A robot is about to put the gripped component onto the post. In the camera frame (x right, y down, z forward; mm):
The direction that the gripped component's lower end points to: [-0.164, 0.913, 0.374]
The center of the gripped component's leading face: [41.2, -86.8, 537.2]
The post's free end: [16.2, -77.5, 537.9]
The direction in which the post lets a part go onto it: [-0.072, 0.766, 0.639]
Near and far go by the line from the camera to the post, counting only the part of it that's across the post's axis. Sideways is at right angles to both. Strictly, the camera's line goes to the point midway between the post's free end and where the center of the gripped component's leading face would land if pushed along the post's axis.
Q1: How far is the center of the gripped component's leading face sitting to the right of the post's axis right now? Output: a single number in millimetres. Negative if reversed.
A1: 24
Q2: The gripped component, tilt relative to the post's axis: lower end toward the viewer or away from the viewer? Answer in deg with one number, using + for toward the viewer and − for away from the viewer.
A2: 18
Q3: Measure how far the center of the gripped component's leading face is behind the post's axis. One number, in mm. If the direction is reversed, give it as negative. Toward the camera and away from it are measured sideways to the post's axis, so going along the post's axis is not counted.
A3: 8
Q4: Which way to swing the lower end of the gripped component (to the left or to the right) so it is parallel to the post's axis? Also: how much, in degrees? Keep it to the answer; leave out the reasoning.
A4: 4° right
